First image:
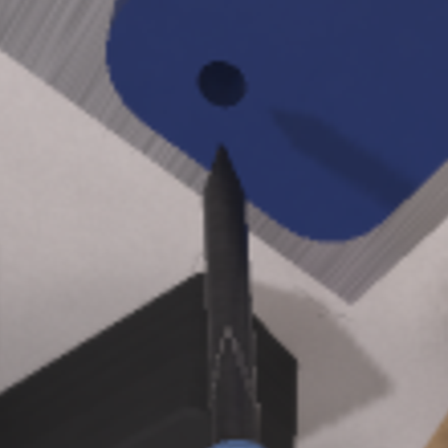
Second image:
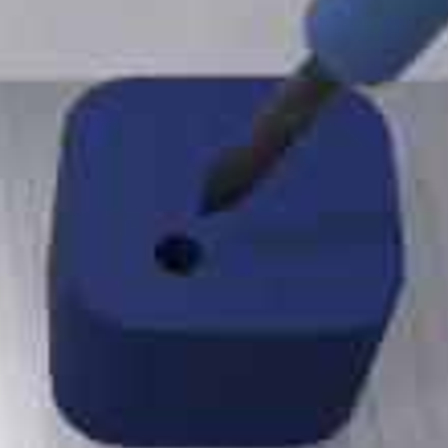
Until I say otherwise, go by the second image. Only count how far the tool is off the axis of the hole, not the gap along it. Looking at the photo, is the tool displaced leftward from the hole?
No

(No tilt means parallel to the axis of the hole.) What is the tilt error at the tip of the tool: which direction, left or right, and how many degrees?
Left, 14°

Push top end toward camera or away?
away

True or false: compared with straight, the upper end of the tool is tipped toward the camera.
True
